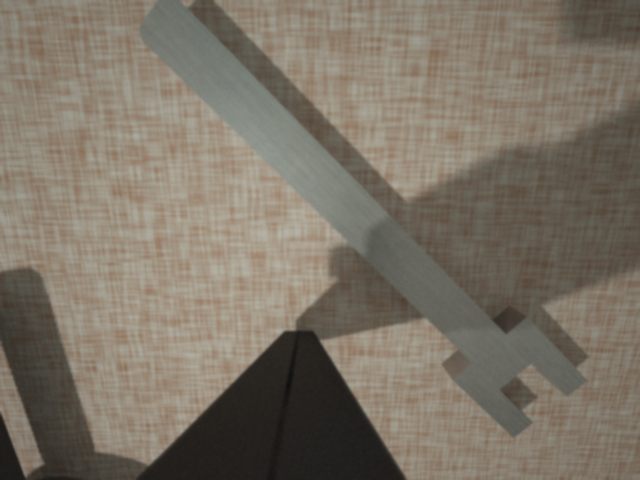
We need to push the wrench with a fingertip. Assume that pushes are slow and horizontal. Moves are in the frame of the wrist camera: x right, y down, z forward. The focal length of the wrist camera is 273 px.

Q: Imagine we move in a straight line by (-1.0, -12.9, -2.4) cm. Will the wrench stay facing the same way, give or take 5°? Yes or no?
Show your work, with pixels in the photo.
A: The push goes from (299, 339) to (270, 46).
In the photo, it goes mostly up.
The center of mass is at (391, 252).
The push's line passes left of the center of mass.
Pushing up, left of the center of mass, turns it clockwise.
Answer: No
